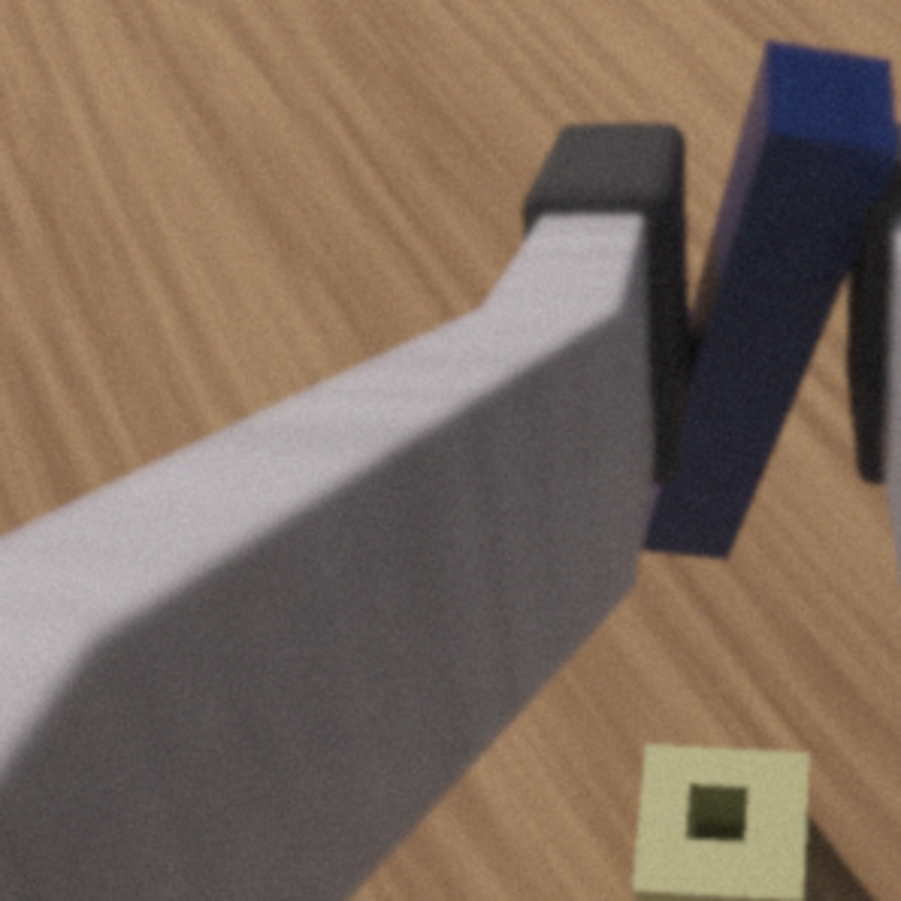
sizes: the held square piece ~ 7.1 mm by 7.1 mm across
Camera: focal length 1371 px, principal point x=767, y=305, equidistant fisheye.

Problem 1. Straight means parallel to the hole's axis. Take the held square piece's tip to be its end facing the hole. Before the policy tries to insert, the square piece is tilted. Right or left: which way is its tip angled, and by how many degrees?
Left, 12 degrees

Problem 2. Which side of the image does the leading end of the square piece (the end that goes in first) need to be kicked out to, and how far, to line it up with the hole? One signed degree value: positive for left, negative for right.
-12°

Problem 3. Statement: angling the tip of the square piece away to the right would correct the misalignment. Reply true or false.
true

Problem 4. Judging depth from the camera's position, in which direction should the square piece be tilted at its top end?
Away from the camera's position

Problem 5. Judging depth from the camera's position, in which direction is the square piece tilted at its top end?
Toward the camera's position
